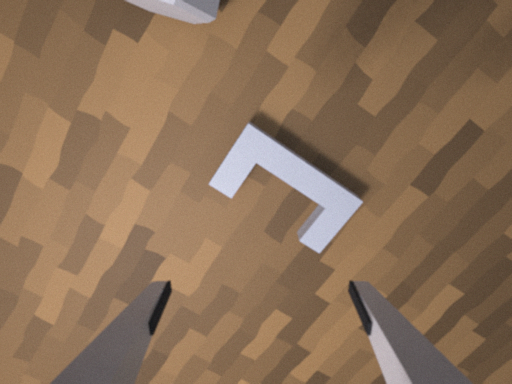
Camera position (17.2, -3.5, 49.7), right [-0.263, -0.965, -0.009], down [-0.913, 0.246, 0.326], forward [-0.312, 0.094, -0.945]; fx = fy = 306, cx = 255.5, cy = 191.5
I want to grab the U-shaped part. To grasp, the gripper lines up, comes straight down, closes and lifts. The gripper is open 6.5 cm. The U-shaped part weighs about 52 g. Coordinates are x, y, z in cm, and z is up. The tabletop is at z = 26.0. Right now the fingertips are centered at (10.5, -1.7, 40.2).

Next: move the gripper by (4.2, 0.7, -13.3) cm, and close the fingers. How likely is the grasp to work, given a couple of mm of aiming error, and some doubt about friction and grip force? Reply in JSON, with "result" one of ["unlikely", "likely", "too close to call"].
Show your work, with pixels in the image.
Open fingertips: (192, 130) and (279, 129)
Their height above the table: 0.9 cm
Way in: clear.
The fingers overlap it by 0.8 cm from their tips.
They only catch its edge, so the first finger pushes it aside.
Answer: {"result": "unlikely"}
